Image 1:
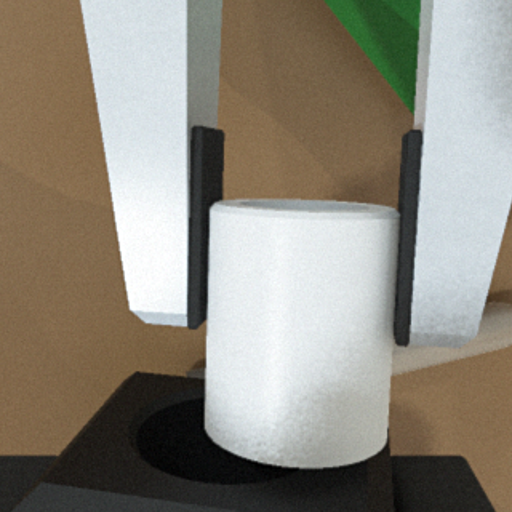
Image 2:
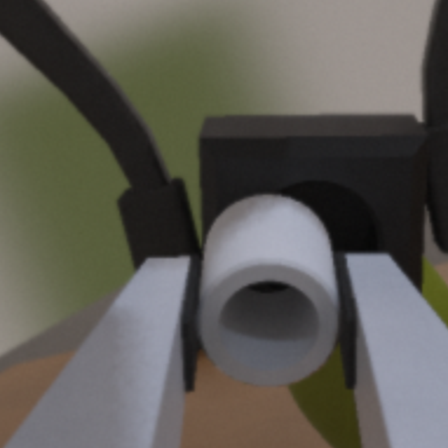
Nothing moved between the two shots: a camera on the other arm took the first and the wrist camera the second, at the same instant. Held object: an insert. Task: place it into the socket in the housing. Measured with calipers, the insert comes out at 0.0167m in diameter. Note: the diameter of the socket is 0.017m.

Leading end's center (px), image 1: [294, 425]
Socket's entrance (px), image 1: [226, 428]
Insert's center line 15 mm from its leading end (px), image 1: [301, 266]
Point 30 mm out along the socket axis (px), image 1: [233, 103]
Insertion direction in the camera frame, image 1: [-0.02, 0.98, 0.21]
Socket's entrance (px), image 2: [315, 247]
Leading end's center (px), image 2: [267, 253]
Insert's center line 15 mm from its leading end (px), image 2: [268, 304]
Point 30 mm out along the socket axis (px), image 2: [326, 338]
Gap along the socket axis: 0.8 mm
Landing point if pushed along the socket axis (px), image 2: [267, 251]
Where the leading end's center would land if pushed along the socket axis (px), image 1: [294, 433]
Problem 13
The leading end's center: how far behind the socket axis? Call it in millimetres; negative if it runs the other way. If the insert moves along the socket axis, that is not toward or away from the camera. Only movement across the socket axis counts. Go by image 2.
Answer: 0.3
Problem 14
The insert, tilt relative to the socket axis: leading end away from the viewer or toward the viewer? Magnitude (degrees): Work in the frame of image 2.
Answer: Toward, 5 deg
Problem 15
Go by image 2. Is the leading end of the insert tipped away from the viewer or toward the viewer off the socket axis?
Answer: Toward
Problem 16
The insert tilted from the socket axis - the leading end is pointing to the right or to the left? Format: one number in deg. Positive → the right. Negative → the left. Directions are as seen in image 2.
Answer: 0
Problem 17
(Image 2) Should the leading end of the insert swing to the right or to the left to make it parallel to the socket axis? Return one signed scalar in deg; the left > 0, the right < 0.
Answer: 0
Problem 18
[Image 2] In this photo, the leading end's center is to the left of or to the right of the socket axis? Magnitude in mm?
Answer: Left, 6.3 mm
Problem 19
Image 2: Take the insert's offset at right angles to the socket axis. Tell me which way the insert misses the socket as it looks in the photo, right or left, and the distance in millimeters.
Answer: Left, 6.3 millimeters
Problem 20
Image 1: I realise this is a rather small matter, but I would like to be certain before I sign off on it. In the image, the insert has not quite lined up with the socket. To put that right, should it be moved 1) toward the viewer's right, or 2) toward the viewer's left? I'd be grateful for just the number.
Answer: 2
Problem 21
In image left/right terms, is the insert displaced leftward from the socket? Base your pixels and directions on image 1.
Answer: No
